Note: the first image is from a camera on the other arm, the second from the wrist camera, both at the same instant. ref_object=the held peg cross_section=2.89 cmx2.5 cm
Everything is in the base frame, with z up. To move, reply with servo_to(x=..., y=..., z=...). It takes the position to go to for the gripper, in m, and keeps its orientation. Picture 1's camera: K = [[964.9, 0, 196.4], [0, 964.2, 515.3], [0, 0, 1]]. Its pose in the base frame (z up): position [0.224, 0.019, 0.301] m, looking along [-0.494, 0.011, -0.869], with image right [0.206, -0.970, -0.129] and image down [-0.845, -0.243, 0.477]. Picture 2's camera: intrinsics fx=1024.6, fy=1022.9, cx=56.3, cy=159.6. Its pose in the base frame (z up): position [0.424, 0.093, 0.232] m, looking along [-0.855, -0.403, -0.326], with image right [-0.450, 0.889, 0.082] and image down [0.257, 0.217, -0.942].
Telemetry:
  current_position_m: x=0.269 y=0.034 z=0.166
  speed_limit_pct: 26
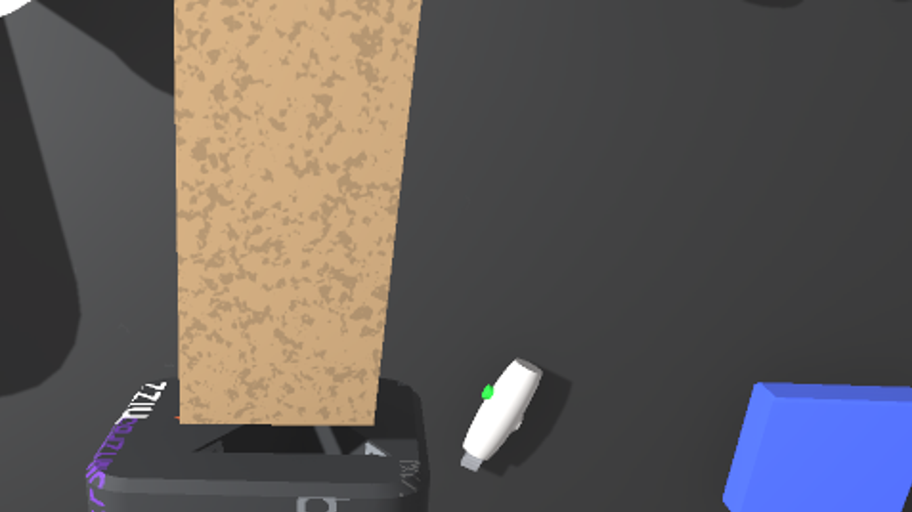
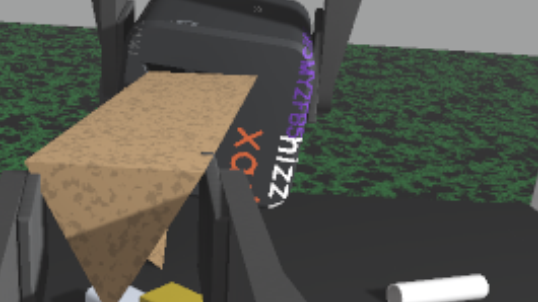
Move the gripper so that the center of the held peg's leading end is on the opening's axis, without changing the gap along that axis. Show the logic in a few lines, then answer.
Now at x=0.269 y=0.034 z=0.166
Move by x=0.001 y=-0.003 z=-0.001
x: 0.269 + 0.001 = 0.270
y: 0.034 - 0.003 = 0.031
z: 0.166 - 0.001 = 0.165
=> servo_to(x=0.270, y=0.031, z=0.165)
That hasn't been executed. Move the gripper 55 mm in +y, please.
servo_to(x=0.269, y=0.089, z=0.166)
